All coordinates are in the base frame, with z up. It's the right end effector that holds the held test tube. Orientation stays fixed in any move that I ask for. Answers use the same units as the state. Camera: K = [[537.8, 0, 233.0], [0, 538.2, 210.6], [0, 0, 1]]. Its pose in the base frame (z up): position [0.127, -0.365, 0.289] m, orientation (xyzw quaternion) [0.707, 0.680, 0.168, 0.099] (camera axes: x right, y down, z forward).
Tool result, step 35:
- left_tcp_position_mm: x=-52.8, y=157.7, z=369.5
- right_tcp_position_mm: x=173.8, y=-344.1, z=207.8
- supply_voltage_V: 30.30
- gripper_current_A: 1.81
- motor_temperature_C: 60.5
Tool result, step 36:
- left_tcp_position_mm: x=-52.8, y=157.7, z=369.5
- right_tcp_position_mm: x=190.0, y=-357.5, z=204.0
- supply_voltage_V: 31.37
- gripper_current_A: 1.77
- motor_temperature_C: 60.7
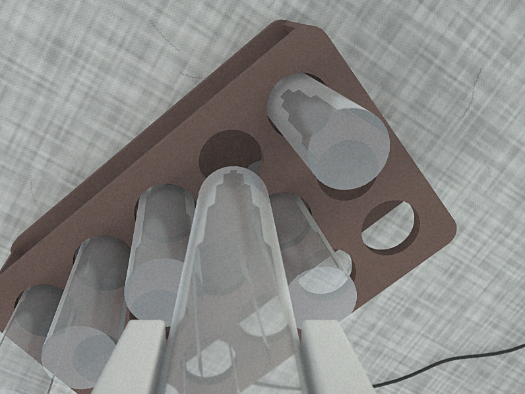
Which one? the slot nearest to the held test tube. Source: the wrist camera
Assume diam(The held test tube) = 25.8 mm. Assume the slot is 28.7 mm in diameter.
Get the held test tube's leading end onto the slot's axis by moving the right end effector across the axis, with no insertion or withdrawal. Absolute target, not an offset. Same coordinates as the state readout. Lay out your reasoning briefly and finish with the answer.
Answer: Now at x=190.0, y=-357.5, z=204.0
Move by x=-1.8, y=3.5, z=0.0
x: 190.0 - 1.8 = 188.2
y: -357.5 + 3.5 = -354.0
z: 204.0 + 0.0 = 204.0
Answer: x=188.2, y=-354.0, z=204.0
